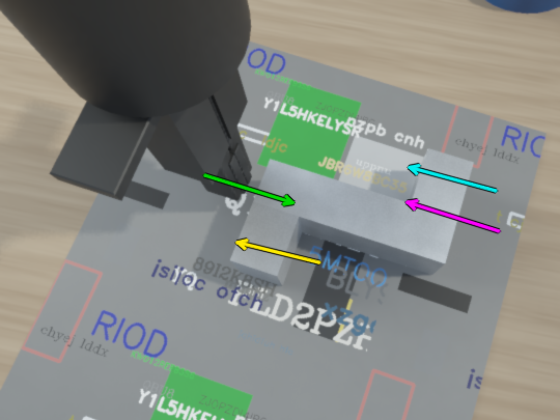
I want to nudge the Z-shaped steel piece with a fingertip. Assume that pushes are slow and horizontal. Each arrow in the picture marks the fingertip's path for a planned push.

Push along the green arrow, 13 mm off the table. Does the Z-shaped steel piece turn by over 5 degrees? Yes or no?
No
